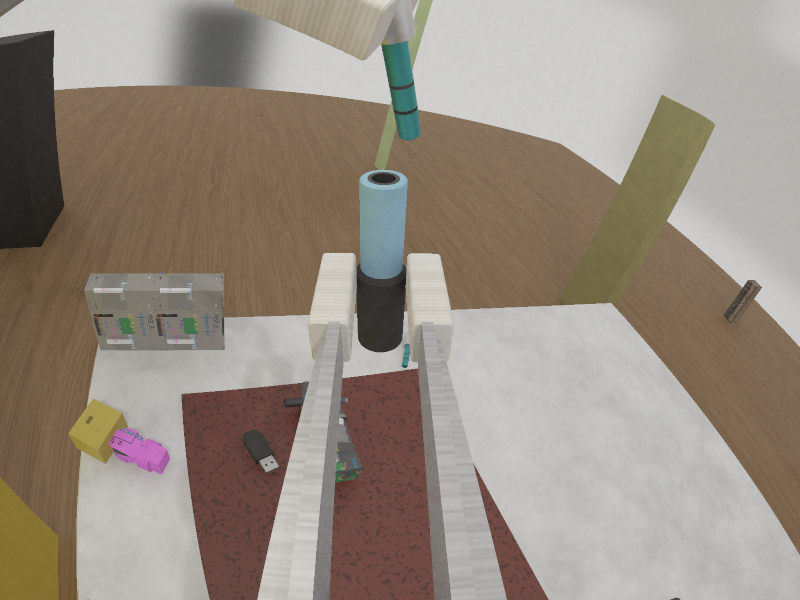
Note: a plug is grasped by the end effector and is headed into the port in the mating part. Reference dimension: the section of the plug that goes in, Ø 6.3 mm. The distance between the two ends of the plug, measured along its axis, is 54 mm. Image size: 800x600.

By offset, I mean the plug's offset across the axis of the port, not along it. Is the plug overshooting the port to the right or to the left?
right
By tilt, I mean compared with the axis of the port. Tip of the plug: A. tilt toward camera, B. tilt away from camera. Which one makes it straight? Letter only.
A
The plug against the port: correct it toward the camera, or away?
toward the camera
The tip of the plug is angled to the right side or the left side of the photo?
It is angled to the right side.
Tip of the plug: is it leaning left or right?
Right.
